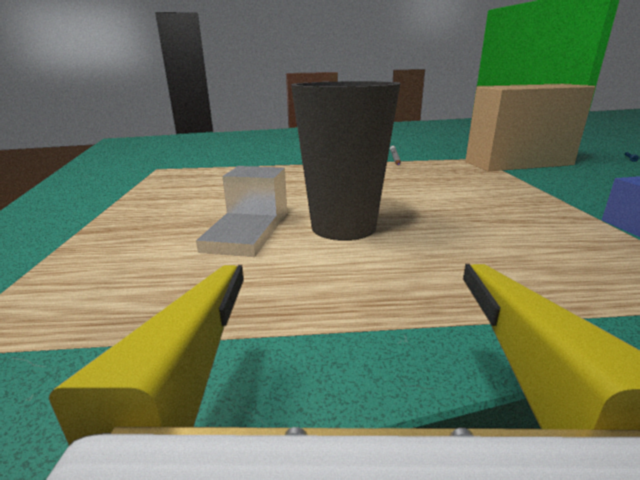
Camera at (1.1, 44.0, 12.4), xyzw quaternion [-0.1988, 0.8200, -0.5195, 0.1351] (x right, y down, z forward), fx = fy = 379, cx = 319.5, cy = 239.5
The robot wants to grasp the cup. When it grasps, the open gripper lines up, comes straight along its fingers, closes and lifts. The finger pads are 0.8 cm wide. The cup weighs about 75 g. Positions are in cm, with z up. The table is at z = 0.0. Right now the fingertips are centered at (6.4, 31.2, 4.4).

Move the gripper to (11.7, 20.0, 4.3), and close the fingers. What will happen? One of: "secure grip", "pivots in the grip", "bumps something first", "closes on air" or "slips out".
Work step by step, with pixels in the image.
Open fingertips: (283, 186) and (412, 185)
Their height above the table: 4.3 cm
Way in: clear.
The fingers overlap it by 0.5 cm from their tips.
They meet a corner or a slope.
That's too steep for friction to hold.
Answer: slips out
